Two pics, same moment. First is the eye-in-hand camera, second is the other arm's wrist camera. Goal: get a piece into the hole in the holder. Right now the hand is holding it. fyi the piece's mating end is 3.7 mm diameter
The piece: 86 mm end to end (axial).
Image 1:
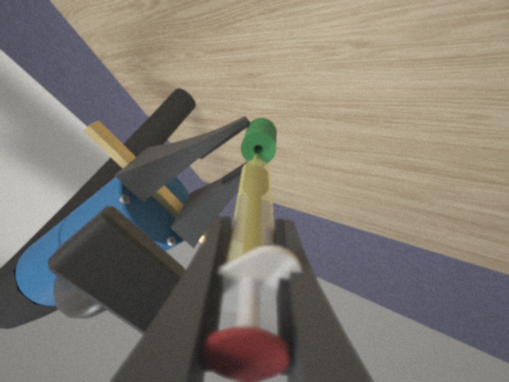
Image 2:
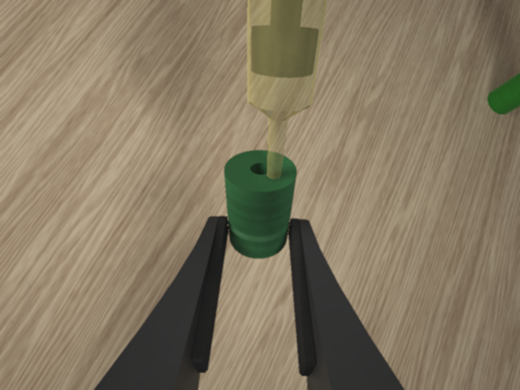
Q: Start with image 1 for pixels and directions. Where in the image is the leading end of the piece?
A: (257, 157)
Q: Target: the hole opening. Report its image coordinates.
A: (258, 149)
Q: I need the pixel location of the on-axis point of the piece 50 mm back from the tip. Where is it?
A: (253, 224)
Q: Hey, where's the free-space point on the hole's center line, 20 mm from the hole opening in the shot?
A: (254, 169)
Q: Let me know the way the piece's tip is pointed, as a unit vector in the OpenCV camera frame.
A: [0.03, -0.50, 0.87]
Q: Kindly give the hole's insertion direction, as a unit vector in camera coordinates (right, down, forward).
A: [0.09, -0.53, 0.85]
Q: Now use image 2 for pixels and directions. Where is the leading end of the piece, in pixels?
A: (273, 175)
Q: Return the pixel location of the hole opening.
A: (260, 168)
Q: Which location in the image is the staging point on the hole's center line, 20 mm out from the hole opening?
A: (263, 72)
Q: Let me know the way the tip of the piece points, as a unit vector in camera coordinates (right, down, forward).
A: [-0.03, 0.80, 0.59]
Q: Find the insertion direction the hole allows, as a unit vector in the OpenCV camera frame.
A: [-0.03, 0.76, 0.65]
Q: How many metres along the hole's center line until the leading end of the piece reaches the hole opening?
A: 0.0002 m
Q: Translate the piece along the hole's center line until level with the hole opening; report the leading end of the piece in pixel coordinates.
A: (273, 176)
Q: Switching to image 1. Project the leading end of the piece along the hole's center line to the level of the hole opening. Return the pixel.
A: (257, 157)
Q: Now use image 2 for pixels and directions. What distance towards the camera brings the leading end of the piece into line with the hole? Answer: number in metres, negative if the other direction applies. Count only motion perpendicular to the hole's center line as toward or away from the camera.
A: -0.0025
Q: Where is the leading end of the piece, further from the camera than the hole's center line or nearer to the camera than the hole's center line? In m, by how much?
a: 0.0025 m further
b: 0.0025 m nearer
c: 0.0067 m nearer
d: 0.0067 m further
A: b
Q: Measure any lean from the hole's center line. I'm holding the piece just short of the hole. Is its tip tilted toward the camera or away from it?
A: Toward the camera.
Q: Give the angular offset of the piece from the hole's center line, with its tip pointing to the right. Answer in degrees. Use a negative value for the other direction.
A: 0
